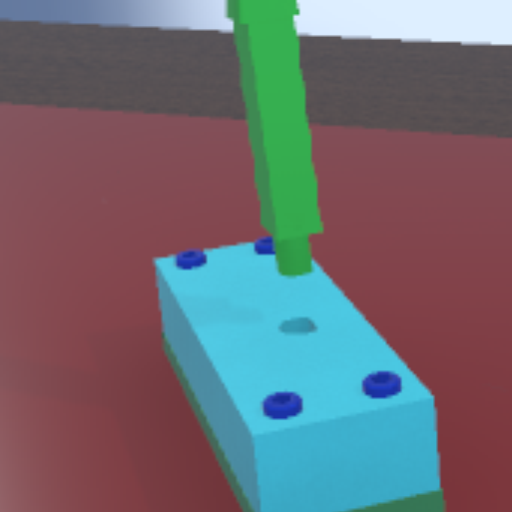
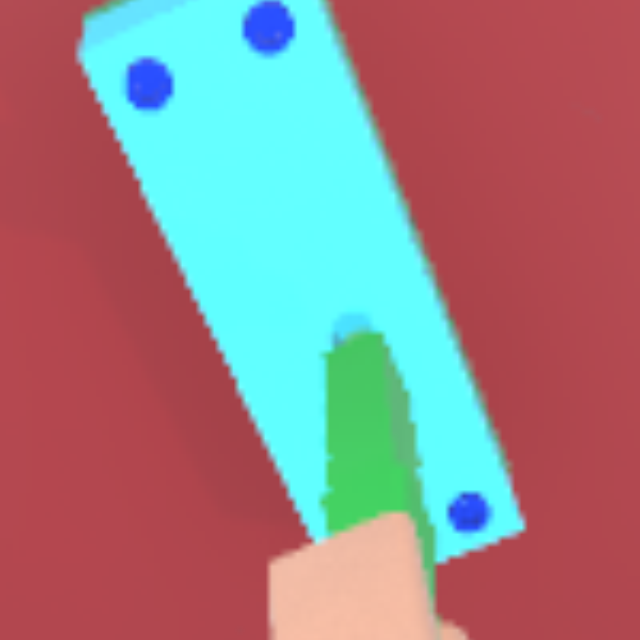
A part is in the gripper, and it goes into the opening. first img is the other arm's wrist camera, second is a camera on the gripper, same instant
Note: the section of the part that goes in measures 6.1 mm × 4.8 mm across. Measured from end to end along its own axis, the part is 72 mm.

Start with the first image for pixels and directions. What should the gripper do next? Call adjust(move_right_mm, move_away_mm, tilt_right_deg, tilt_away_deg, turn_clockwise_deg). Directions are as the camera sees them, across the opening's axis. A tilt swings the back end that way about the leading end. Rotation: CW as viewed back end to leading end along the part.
adjust(-0.4, -1.6, 2, -2, 1)
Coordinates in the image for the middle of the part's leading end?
[297, 269]
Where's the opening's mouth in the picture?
[300, 325]
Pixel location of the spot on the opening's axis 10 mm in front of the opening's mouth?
[294, 264]
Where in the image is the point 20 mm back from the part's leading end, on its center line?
[280, 142]
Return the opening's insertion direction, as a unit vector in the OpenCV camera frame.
[0.07, 0.94, 0.33]
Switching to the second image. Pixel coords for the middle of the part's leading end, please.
[365, 354]
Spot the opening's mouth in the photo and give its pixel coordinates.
[358, 336]
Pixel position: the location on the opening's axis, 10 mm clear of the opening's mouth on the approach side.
[364, 373]
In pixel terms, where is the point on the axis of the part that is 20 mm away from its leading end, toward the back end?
[372, 431]
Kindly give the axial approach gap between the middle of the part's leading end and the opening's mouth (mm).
8.5
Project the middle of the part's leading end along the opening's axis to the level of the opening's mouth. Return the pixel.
[359, 323]
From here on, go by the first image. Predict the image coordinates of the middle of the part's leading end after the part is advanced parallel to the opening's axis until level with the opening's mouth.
[302, 321]
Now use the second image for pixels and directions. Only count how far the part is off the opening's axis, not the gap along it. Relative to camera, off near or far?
Near
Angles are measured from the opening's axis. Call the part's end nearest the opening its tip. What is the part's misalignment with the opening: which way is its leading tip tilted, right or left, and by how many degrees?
Right, 2.1 degrees
